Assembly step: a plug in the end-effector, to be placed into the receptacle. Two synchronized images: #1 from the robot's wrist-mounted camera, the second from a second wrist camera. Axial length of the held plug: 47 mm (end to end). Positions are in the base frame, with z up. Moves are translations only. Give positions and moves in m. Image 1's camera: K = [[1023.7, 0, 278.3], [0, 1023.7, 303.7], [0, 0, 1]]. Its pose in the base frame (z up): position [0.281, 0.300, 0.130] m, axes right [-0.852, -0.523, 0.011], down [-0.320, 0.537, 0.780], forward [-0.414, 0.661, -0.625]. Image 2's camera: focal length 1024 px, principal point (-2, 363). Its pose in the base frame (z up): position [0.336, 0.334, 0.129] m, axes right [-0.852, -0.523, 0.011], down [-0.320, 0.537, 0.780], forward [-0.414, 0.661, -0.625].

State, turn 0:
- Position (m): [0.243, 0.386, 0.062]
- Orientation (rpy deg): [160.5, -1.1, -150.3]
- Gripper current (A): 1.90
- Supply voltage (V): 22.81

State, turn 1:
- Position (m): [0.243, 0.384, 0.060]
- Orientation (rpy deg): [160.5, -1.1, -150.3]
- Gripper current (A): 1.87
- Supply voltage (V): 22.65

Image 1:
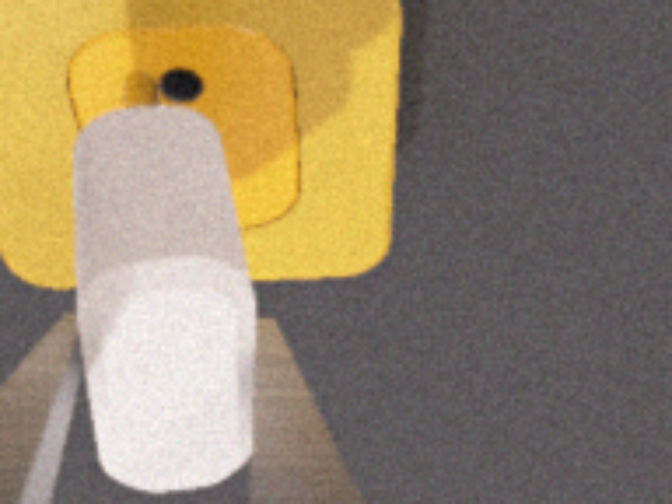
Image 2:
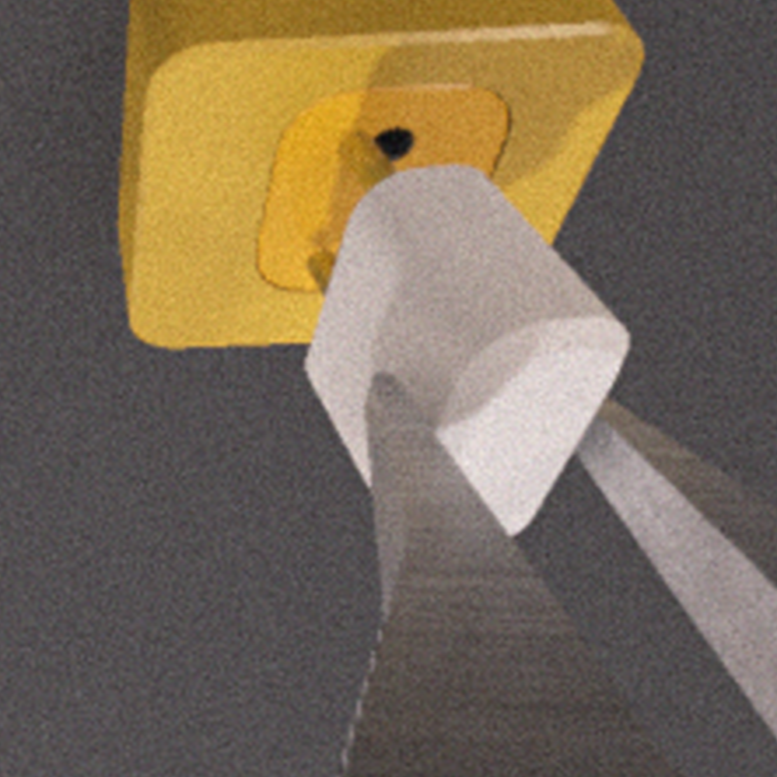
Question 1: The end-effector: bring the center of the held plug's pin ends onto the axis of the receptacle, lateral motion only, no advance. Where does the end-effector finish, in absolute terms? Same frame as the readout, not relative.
[0.237, 0.381, 0.060]

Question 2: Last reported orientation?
[160.5, -1.1, -150.3]
